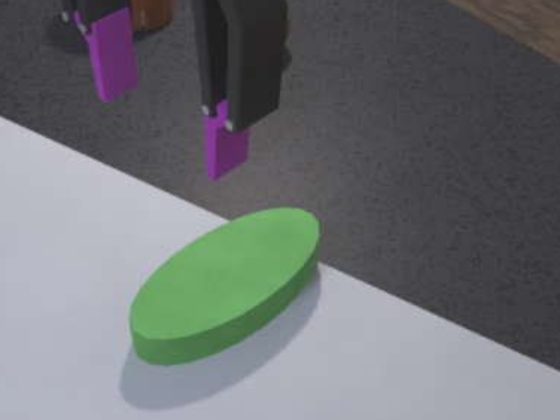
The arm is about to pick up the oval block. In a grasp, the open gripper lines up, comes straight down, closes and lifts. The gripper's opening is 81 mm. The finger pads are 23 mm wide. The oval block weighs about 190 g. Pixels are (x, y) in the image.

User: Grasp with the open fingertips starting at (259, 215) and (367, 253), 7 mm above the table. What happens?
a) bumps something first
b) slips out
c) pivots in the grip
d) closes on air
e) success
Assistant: b
